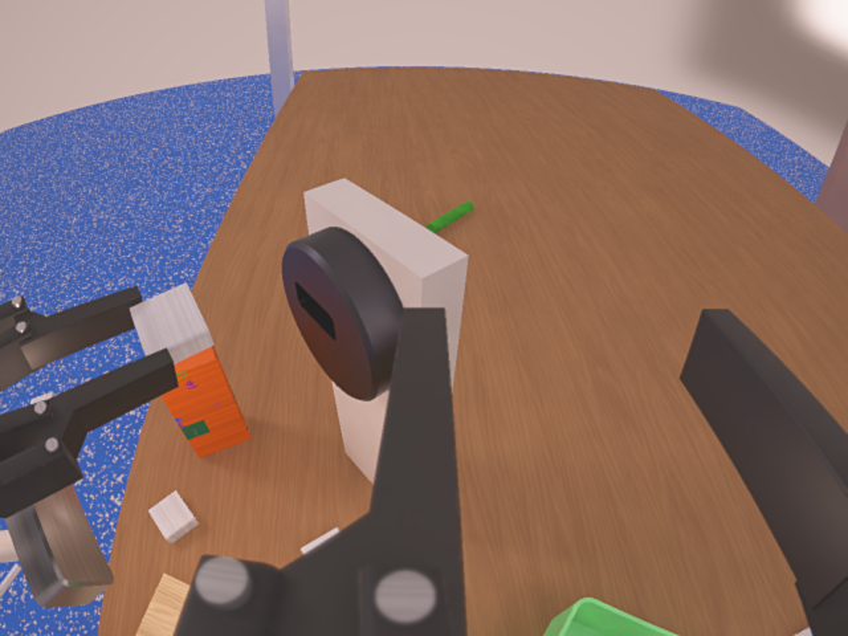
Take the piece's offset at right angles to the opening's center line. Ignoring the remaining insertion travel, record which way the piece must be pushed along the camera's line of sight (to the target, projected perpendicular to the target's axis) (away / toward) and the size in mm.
Toward, 14 mm
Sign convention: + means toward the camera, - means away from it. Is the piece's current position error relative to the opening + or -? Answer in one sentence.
The error is -.
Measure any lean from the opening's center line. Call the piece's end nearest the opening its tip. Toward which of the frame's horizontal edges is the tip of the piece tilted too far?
Toward the bottom edge
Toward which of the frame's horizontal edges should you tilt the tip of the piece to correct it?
Toward the top edge
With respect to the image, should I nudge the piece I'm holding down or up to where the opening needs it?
down
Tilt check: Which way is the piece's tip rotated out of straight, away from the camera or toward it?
The tip is rotated 2° toward the camera.
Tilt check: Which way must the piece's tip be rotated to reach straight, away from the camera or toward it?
The tip must be rotated 2° away from the camera.
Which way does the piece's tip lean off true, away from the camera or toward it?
Toward
